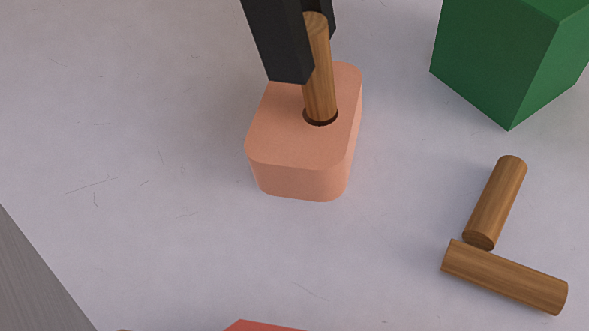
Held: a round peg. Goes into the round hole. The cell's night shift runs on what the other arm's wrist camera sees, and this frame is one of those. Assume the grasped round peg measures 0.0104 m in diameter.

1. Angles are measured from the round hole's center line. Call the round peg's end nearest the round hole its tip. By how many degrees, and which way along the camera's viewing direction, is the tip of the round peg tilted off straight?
2.7° away from the camera

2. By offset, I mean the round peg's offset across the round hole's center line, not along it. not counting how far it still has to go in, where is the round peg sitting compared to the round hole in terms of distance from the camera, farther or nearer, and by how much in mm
farther, 1.2 mm

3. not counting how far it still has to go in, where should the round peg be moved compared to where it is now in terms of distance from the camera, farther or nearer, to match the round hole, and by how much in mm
nearer, 1.2 mm

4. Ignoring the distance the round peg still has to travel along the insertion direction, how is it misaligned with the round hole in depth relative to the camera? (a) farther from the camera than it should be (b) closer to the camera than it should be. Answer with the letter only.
a

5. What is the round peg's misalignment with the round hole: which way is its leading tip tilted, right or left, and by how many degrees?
Right, 2.5 degrees

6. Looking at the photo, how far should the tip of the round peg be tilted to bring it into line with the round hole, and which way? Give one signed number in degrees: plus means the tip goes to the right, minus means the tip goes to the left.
-2.5°

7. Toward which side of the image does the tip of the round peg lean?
Right
